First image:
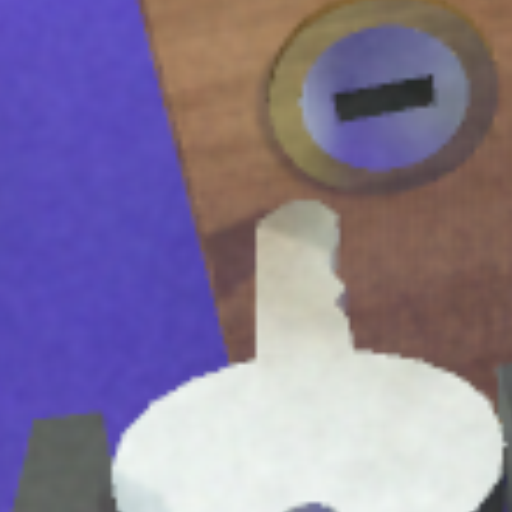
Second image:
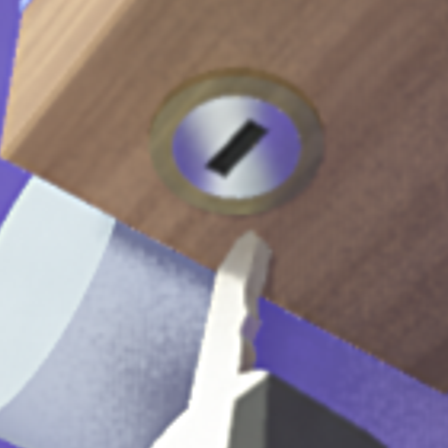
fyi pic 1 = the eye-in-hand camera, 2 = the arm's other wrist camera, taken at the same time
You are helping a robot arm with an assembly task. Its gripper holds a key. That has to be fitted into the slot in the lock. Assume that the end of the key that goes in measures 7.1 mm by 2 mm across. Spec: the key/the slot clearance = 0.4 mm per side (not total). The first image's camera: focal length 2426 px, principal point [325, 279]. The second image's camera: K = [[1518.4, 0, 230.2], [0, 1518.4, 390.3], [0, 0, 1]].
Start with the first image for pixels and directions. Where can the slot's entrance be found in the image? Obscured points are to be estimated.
[384, 98]

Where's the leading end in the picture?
[303, 211]

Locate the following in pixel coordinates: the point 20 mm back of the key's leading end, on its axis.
[306, 339]

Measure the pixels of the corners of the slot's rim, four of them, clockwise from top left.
[332, 93], [431, 74], [436, 104], [338, 123]

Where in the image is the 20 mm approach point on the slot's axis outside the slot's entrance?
[412, 245]

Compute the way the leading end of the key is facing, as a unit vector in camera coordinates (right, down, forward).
[-0.02, -0.49, 0.87]

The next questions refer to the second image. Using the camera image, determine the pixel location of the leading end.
[250, 240]

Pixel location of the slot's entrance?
[236, 148]

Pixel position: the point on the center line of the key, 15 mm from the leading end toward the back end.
[232, 335]

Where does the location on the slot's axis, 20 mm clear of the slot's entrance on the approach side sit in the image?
[236, 283]

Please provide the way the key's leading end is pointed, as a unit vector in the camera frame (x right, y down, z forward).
[0.13, -0.70, 0.70]

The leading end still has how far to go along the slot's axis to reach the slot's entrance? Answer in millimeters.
1.8 mm

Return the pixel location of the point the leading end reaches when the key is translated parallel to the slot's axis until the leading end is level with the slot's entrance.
[250, 229]

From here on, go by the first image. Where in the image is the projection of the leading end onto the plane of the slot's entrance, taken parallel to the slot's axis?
[301, 199]

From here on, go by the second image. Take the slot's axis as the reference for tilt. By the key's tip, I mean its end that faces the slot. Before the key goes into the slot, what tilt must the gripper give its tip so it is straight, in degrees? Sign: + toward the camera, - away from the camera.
+3°

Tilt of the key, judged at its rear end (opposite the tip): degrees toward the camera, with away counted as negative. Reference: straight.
3°

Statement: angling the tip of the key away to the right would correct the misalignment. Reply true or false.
false

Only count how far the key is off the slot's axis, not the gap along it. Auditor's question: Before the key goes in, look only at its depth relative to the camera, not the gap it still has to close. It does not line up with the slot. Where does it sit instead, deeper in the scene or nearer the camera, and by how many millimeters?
Deeper in the scene, 11.1 mm

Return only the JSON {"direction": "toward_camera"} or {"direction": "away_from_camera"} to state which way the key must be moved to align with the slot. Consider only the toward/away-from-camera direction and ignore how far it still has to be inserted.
{"direction": "toward_camera"}

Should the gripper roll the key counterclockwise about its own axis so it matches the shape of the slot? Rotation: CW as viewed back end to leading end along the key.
Yes

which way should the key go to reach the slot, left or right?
left

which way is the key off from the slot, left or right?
right
